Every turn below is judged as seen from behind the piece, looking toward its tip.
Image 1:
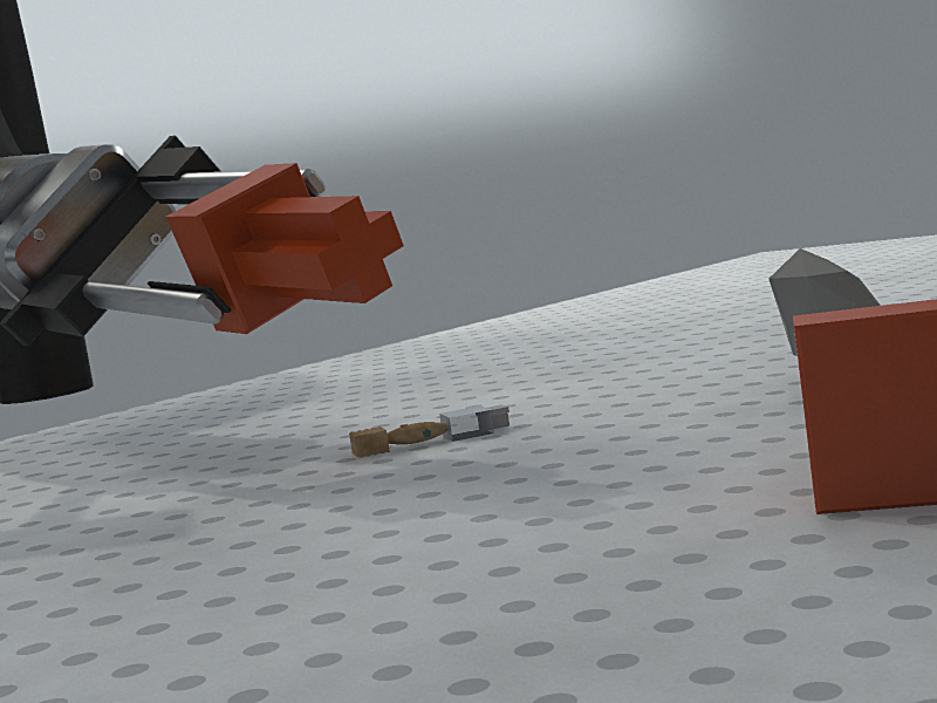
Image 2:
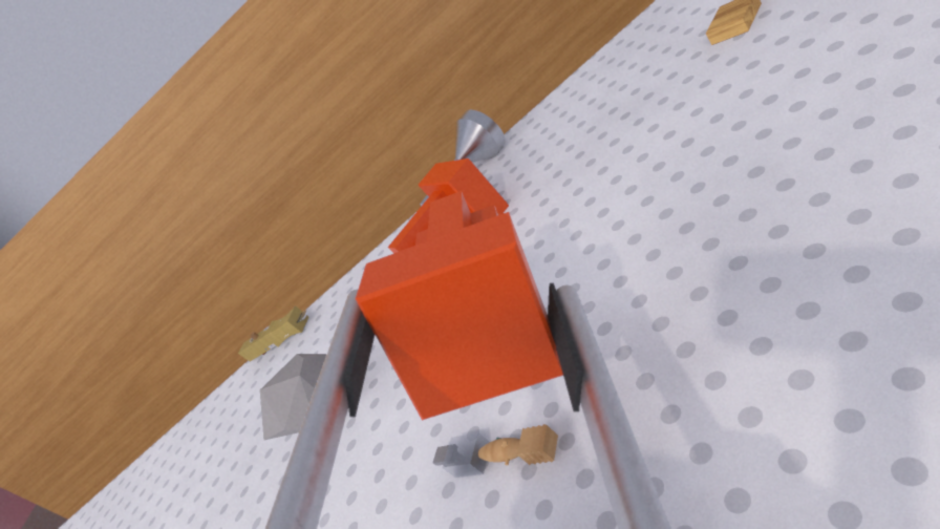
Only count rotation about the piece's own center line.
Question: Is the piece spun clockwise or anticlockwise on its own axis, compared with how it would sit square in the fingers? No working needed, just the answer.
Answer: anticlockwise
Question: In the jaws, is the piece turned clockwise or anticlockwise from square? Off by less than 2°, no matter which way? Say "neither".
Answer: anticlockwise
